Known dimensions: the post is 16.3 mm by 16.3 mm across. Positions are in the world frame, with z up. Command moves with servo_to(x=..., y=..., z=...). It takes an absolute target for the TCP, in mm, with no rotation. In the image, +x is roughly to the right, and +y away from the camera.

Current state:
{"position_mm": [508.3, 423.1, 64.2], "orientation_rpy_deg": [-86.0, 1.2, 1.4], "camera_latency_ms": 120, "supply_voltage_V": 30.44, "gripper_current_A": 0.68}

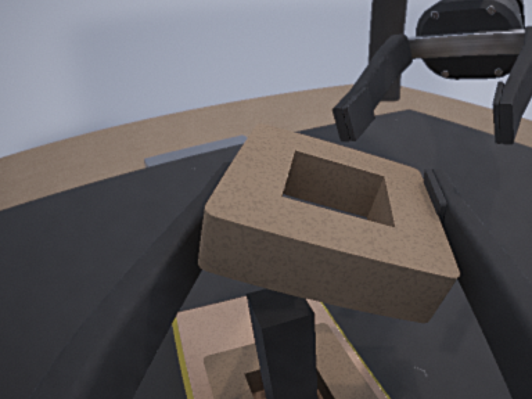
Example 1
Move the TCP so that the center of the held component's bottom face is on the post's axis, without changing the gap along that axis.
servo_to(x=495.4, y=414.3, z=64.2)

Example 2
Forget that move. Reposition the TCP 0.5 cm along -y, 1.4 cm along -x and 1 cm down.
servo_to(x=494.3, y=418.1, z=54.2)
